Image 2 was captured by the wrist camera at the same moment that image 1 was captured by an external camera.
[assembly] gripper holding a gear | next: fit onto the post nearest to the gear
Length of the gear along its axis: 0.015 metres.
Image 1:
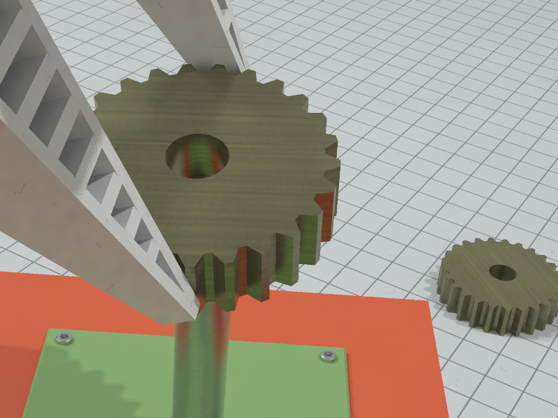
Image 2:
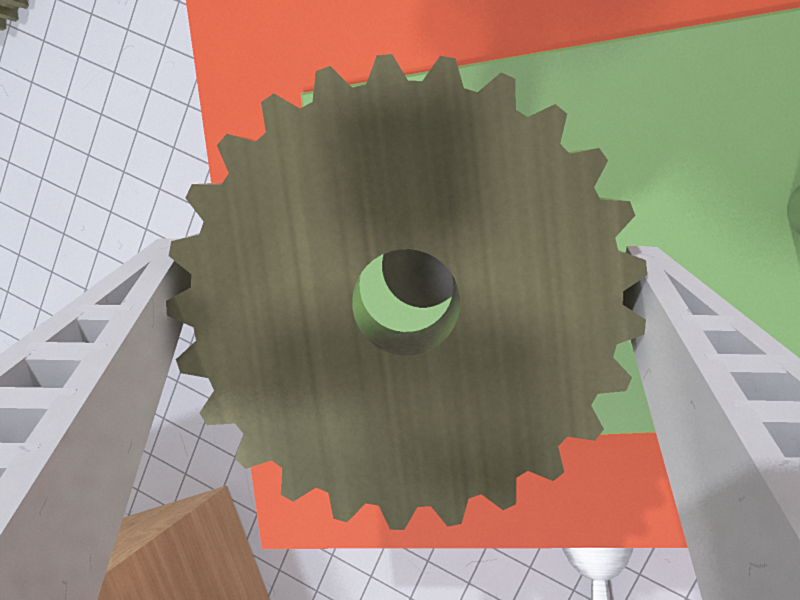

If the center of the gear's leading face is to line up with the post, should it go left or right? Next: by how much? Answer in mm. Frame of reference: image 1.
right, 1.9 mm

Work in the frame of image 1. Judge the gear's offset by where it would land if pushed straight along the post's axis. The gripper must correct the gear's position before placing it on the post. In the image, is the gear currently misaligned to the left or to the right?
To the left

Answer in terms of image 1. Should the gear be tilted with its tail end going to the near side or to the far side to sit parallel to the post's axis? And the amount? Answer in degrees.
far side, 14.4°

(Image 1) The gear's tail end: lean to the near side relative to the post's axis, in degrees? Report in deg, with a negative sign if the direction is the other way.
+14.4

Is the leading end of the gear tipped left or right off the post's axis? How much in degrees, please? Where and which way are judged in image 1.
right, 4.1°

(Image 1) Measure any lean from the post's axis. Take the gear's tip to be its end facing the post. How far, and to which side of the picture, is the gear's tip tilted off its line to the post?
4.1° to the right
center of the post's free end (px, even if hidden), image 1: (206, 248)
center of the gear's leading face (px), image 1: (200, 205)
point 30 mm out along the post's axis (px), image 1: (212, 131)
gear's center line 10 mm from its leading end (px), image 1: (198, 173)
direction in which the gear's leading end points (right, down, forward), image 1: [-0.02, 0.67, 0.74]
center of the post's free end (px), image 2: (421, 266)
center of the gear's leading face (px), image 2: (406, 285)
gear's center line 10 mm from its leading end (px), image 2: (406, 296)
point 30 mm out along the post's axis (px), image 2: (362, 287)
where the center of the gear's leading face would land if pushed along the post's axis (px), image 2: (425, 278)
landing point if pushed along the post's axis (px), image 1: (198, 248)

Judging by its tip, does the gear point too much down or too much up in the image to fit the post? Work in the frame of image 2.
up

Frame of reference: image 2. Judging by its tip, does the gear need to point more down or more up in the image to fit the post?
down
